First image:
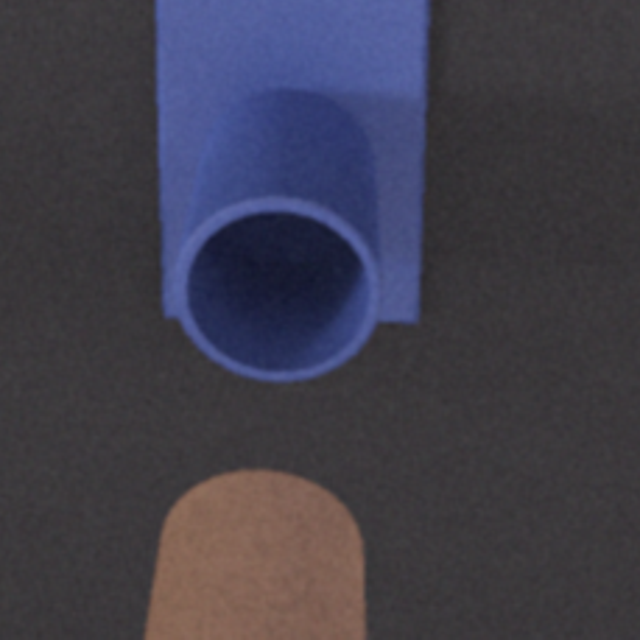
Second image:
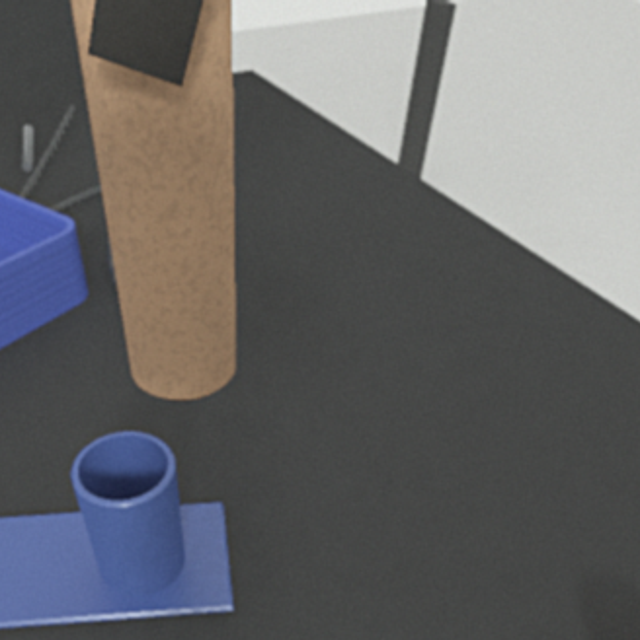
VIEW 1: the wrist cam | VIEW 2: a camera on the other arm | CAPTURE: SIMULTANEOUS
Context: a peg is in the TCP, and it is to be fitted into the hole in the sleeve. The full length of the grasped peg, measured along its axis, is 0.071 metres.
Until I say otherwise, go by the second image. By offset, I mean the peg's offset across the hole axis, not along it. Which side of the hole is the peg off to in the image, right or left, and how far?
Right, 15 mm
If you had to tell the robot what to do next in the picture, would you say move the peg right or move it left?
I'd say move it left.
